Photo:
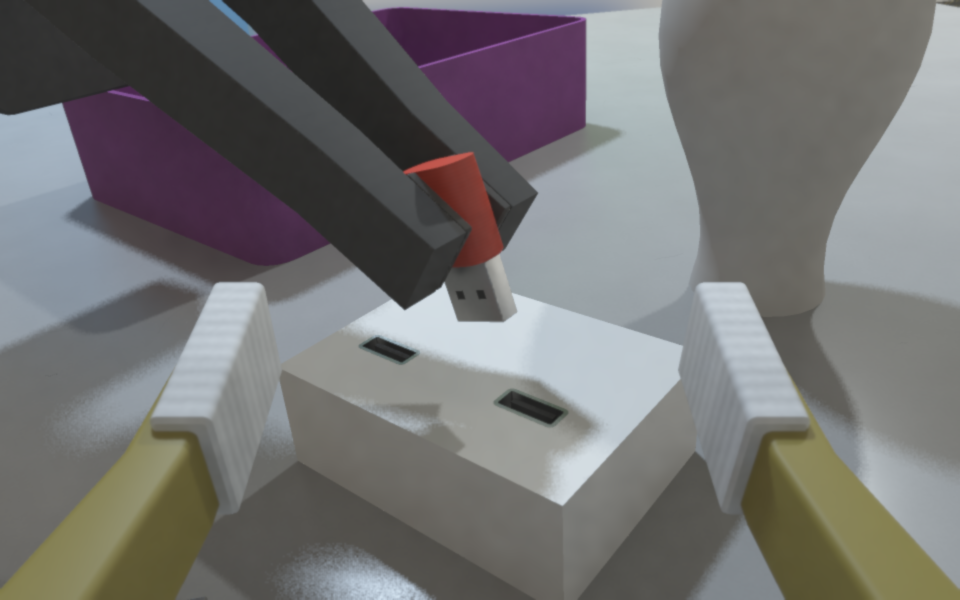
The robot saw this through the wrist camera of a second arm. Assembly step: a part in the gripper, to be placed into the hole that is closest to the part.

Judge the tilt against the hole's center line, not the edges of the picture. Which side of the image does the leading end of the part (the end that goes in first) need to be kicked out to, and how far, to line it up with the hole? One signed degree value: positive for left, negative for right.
14°

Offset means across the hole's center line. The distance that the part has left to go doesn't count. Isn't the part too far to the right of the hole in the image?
No

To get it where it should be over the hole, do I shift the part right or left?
right

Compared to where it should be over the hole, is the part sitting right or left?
left

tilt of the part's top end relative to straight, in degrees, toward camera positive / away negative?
-10°

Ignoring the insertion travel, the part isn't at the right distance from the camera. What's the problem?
It's too far from the camera.

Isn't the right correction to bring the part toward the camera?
Yes

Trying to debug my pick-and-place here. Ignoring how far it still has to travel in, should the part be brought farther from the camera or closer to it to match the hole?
Closer
